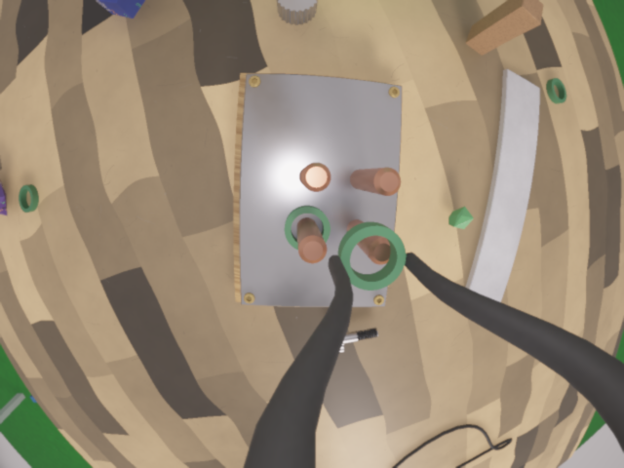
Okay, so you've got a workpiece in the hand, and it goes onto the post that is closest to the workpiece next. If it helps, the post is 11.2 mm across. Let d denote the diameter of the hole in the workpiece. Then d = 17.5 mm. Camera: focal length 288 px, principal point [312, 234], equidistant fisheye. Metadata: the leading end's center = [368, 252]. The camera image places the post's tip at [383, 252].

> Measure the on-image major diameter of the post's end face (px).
19 px
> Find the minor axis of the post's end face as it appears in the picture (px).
17 px
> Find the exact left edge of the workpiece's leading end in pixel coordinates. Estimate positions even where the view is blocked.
[337, 253]
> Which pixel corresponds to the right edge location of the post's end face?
[392, 252]
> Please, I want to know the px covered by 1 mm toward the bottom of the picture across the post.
2.4
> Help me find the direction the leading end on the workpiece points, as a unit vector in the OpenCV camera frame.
[-0.04, -0.22, 0.97]
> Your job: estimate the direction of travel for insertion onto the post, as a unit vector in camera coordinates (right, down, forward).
[-0.06, -0.20, 0.98]
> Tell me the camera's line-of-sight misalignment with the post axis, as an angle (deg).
23 degrees
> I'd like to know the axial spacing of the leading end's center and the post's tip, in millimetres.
2.1 mm
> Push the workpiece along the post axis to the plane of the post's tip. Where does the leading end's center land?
[367, 251]
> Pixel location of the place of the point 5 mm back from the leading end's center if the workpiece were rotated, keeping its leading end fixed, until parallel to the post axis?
[372, 256]
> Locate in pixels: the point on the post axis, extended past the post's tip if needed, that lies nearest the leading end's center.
[384, 254]
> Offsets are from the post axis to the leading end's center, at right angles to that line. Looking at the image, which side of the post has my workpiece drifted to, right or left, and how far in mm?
Left, 6.4 mm
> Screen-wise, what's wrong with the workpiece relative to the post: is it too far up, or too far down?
It's too far up on the screen.
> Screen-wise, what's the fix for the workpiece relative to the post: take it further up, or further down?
Take it further down on the screen.
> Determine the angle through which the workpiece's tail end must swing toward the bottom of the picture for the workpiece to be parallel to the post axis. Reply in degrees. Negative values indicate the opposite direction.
-1
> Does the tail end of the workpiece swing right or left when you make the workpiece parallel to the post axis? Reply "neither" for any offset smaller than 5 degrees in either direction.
neither
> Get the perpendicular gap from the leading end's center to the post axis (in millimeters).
6.4 mm
